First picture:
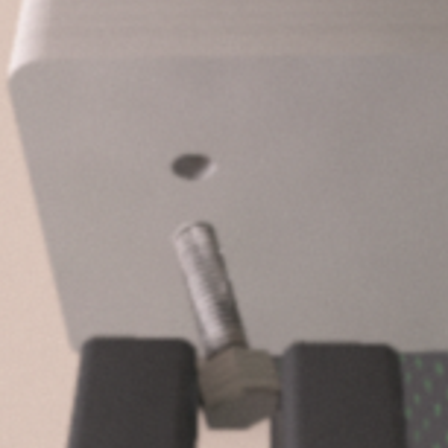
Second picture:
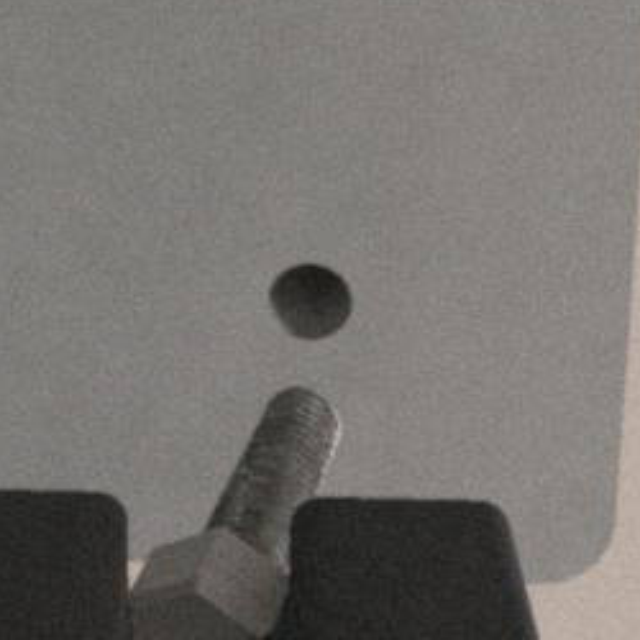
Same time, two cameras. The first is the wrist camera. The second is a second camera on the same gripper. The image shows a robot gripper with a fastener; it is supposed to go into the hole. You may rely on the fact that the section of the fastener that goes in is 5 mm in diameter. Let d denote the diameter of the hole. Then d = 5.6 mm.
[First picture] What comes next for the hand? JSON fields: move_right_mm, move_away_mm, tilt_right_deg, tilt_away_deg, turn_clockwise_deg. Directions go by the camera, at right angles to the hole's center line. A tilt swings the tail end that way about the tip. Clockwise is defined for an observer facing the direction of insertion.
{"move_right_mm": -0.2, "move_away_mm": 2.3, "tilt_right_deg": -13, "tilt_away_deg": 3, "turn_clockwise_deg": 0}
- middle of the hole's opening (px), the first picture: (193, 167)
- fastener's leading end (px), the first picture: (193, 233)
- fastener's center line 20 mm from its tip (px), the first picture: (238, 389)
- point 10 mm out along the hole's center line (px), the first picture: (192, 233)
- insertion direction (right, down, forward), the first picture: [-0.03, -0.69, 0.72]
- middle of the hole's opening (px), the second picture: (309, 302)
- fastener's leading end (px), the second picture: (304, 420)
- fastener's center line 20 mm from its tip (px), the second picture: (210, 624)
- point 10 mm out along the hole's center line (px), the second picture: (308, 375)
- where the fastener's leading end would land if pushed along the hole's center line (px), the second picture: (306, 332)
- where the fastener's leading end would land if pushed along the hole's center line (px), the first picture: (194, 156)
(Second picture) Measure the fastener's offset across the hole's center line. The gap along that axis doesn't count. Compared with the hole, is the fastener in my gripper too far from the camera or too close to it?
It's too far from the camera.
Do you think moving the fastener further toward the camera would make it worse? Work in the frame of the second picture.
No
